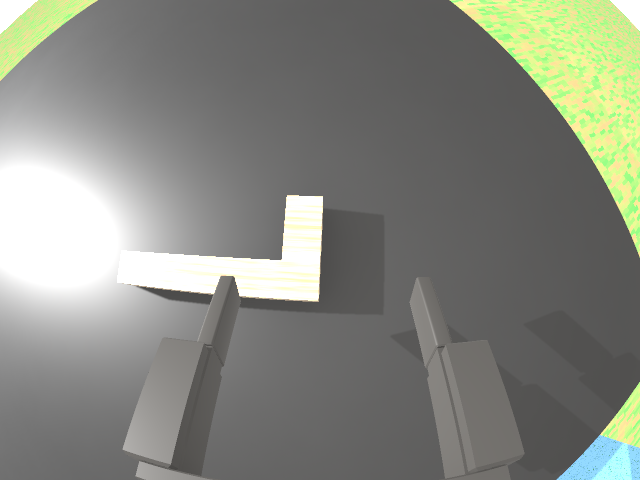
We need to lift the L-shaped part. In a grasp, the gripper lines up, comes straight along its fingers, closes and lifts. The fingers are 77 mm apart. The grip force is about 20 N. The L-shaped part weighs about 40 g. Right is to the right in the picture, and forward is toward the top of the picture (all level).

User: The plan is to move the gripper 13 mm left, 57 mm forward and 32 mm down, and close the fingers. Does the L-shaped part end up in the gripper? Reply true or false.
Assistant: true

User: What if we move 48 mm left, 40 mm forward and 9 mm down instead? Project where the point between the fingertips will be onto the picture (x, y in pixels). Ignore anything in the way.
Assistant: (229, 210)

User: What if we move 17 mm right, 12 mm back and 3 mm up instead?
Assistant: (366, 319)

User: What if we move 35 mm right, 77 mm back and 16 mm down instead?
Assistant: (395, 439)

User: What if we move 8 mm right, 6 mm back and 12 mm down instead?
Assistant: (343, 305)
